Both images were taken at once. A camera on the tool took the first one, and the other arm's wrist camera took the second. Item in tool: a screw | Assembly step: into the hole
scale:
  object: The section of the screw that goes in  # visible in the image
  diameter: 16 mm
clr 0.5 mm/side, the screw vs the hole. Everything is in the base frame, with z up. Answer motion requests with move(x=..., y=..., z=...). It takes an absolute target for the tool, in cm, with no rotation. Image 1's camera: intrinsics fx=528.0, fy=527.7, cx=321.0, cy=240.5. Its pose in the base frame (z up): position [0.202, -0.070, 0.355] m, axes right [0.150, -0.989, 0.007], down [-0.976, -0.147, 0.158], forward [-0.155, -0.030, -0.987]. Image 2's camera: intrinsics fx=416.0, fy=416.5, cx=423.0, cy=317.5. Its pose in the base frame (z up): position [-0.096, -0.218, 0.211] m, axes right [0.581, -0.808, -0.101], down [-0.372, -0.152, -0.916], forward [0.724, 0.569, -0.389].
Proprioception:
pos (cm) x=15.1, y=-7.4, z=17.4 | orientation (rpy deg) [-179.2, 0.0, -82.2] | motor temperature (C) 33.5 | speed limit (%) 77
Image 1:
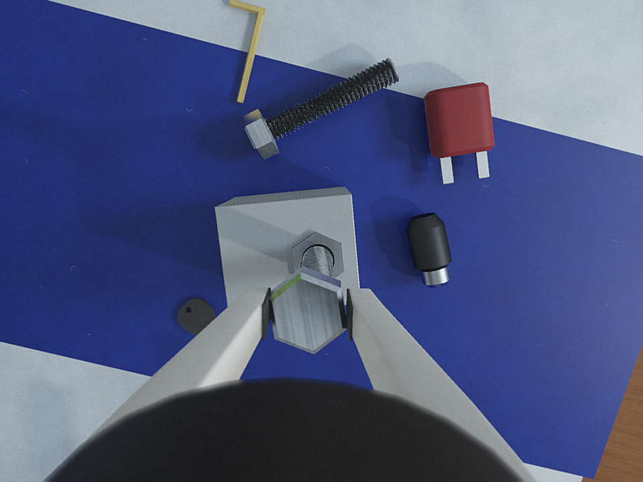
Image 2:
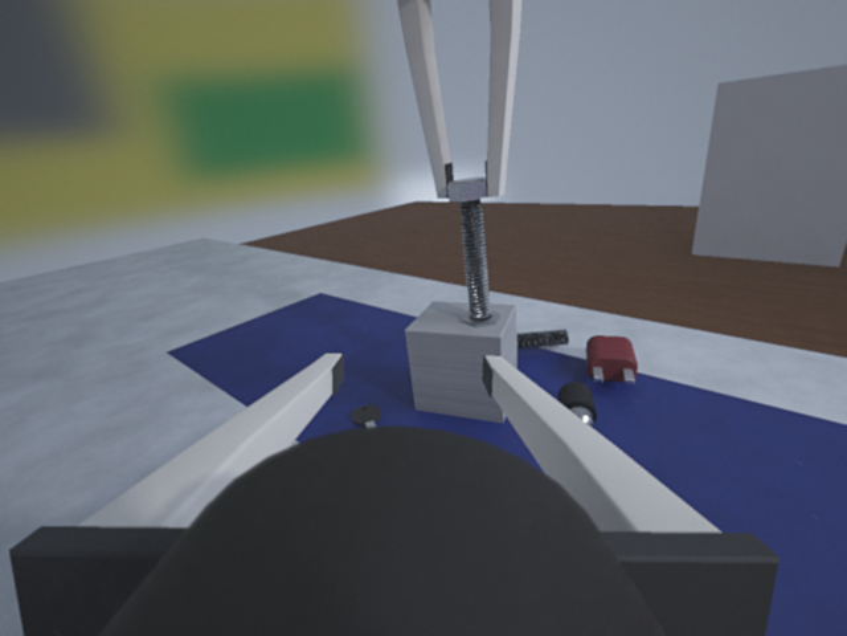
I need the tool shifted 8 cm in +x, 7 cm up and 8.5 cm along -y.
move(x=23.1, y=-15.9, z=24.4)

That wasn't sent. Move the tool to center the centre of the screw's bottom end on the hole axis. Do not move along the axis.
move(x=15.1, y=-7.4, z=17.4)

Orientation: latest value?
[-179.2, 0.0, -82.2]
